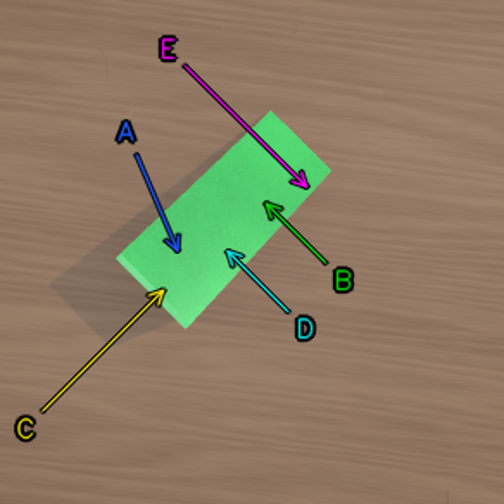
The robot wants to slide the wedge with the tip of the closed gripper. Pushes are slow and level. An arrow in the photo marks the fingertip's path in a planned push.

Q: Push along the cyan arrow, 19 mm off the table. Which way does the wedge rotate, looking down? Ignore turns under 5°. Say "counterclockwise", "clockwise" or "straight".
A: straight
